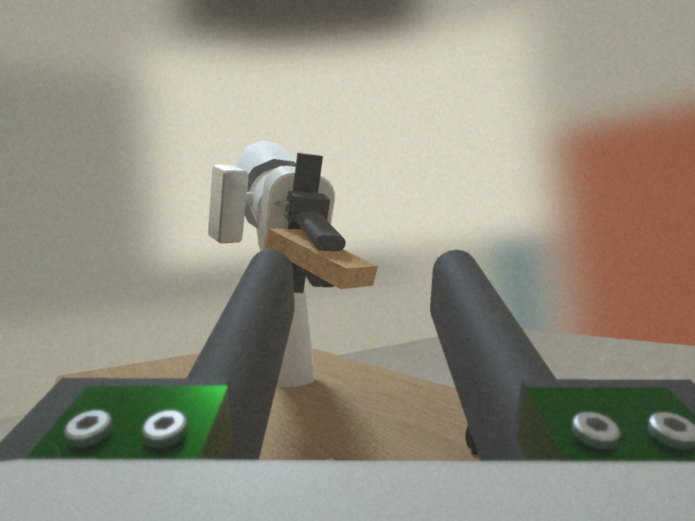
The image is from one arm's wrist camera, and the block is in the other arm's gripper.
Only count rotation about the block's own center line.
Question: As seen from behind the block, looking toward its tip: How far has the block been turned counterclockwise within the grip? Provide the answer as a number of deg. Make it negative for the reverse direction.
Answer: 5

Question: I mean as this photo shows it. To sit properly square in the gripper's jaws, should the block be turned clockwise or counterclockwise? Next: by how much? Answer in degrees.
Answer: 5 degrees counterclockwise
